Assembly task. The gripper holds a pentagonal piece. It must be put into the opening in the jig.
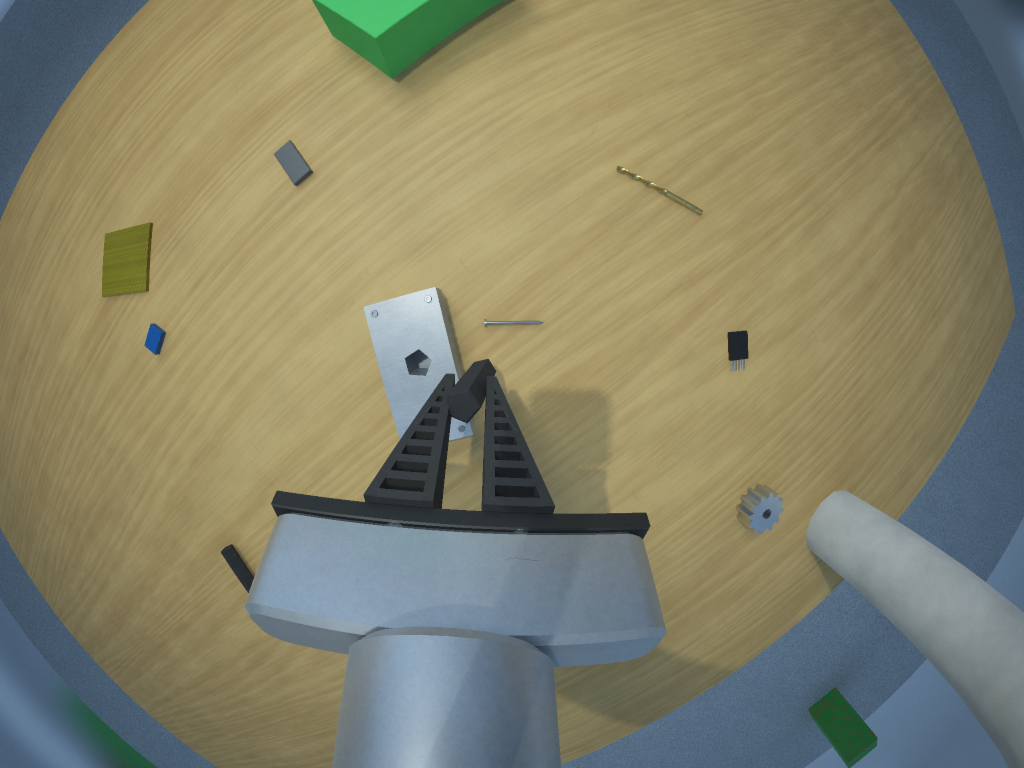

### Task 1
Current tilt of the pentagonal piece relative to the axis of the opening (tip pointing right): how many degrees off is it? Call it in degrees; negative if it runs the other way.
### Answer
6

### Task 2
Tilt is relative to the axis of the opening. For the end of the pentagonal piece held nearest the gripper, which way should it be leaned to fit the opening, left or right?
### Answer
right

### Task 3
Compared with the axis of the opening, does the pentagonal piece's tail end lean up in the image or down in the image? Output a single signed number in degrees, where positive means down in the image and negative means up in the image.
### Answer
1

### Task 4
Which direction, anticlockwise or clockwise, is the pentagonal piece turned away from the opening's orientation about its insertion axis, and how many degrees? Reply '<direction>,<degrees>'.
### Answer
clockwise,17

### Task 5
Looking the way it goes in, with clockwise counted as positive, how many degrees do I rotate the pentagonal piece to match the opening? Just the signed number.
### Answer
-17

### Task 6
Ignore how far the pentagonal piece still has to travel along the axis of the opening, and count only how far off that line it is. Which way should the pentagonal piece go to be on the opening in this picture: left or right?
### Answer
left

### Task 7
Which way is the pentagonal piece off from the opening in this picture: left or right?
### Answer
right

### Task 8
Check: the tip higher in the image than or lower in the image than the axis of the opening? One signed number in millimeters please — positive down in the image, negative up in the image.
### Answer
3.7

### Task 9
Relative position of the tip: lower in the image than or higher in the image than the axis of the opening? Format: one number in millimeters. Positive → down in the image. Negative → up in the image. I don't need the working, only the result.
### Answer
3.7

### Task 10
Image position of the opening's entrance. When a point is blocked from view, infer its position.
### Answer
[418, 363]

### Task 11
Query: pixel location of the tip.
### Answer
[483, 369]

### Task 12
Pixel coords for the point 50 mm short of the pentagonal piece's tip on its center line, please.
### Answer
[472, 389]

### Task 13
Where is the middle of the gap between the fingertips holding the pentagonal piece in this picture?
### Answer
[470, 383]

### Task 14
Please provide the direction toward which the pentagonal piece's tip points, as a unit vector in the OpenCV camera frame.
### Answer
[0.03, -0.20, 0.98]

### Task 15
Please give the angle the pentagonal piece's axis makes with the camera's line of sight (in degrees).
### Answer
11°

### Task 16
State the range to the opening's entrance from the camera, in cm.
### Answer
23.4 cm

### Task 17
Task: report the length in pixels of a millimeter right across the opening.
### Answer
1.7

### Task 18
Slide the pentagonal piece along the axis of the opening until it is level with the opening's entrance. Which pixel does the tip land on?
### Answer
[484, 369]

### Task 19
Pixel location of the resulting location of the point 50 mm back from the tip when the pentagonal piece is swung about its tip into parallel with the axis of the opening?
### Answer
[483, 386]

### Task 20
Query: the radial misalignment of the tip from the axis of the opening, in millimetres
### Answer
37.5 mm
